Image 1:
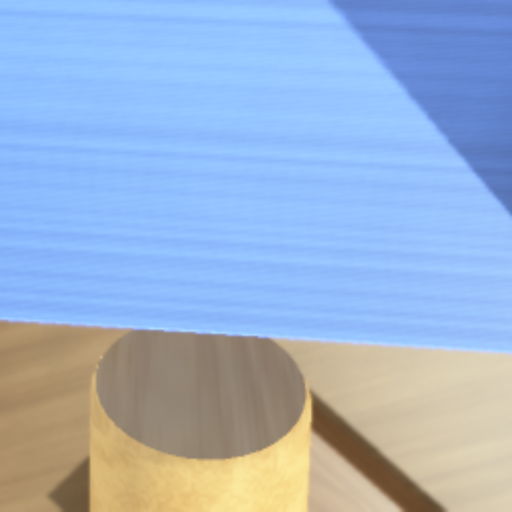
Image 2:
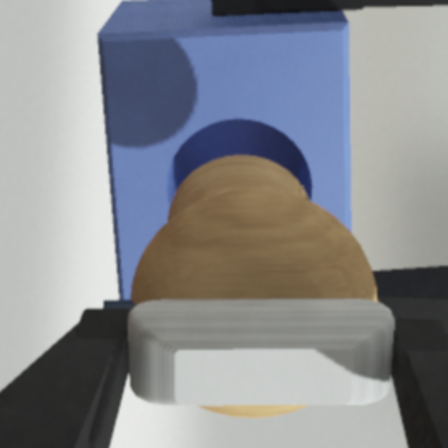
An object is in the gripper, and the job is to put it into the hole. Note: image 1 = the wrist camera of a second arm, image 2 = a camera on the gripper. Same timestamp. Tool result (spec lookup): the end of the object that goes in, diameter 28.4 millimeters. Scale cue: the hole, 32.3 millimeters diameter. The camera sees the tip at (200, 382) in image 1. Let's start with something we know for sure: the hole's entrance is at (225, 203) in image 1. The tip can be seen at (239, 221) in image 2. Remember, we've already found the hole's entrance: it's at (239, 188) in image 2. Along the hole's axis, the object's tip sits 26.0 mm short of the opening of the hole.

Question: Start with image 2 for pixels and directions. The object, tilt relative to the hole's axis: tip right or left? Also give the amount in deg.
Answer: left, 3°

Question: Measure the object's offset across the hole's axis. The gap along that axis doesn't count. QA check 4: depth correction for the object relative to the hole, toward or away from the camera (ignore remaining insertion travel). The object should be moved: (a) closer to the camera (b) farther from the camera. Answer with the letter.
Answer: b

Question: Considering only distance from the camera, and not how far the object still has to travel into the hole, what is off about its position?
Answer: It is too close to the camera
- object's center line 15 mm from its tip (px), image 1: (197, 483)
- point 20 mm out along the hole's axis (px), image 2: (238, 222)
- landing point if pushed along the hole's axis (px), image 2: (240, 177)
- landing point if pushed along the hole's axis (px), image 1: (204, 204)

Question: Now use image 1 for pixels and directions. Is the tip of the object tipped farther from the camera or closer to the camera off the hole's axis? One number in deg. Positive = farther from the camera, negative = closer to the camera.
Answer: 4

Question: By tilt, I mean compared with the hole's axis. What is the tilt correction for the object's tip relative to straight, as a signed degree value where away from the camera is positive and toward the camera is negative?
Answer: -4°

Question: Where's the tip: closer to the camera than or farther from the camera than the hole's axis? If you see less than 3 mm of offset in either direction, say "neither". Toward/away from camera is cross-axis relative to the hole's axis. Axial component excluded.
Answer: neither

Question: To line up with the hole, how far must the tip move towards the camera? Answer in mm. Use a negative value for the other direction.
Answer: 0
